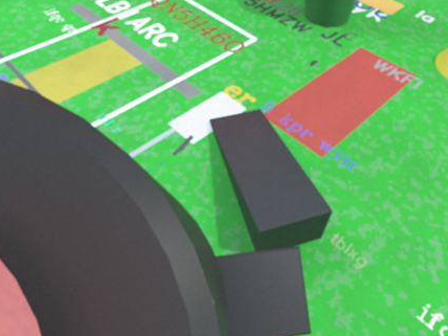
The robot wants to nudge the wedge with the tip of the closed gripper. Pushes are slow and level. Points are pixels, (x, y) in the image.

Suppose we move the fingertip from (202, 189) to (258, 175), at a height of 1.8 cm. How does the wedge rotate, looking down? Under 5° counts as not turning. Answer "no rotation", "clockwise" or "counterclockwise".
no rotation
